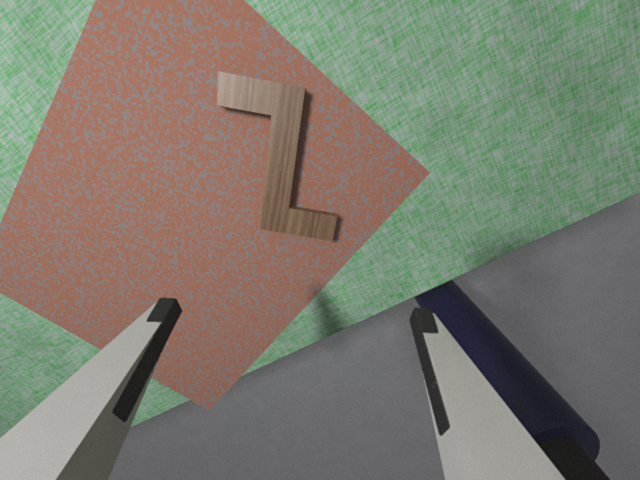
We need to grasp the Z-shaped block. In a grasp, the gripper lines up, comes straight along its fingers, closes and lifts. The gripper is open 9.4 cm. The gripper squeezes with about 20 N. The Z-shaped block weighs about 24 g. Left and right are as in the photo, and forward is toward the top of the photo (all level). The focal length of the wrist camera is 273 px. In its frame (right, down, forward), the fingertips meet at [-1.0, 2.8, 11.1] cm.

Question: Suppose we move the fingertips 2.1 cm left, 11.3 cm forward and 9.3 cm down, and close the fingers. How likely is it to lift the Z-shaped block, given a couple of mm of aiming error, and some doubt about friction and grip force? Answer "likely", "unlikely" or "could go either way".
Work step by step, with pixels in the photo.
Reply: Open fingertips: [191, 52] and [349, 58]
Their height above the table: 3.1 cm
Way in: clear.
Between the pads: nothing. They close 5.6 cm to the side of it.
Answer: unlikely
